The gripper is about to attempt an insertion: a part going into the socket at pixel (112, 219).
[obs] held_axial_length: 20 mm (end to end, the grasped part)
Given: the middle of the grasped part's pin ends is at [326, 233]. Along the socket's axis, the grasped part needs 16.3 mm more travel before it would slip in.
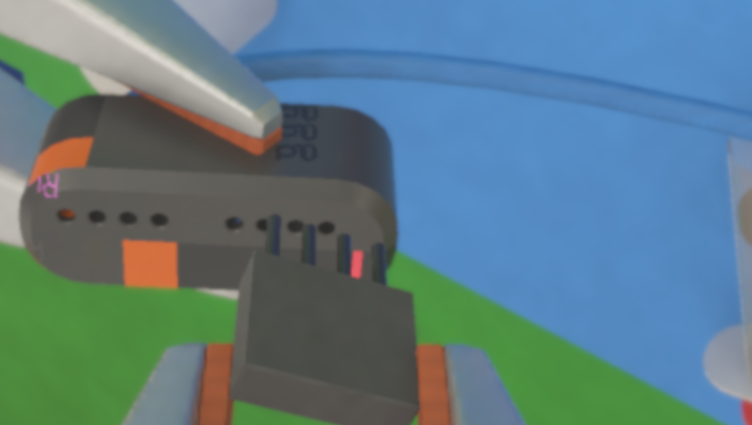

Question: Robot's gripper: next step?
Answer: Roll the part 16.6 degrees counterclockwise, as seen from its back end. Move the part 22.0 mm left and 16.1 mm to the far side. Then slide it straight in.
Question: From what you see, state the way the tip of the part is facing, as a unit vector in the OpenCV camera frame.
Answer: [0.00, -0.54, 0.84]
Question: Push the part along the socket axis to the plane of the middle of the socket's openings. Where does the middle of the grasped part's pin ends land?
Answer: [328, 131]
